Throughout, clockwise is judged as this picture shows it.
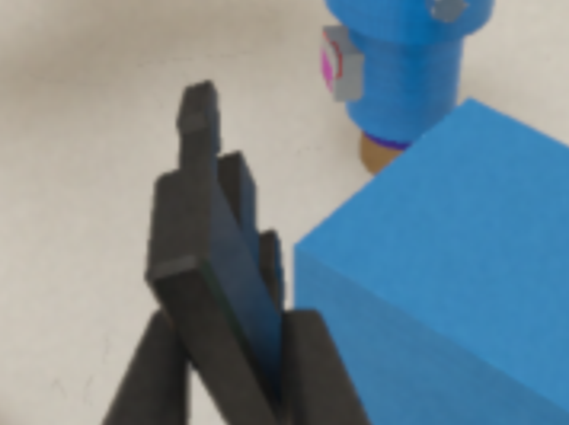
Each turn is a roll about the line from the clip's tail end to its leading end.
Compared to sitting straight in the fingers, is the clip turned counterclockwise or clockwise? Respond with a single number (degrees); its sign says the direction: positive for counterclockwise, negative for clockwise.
19.6
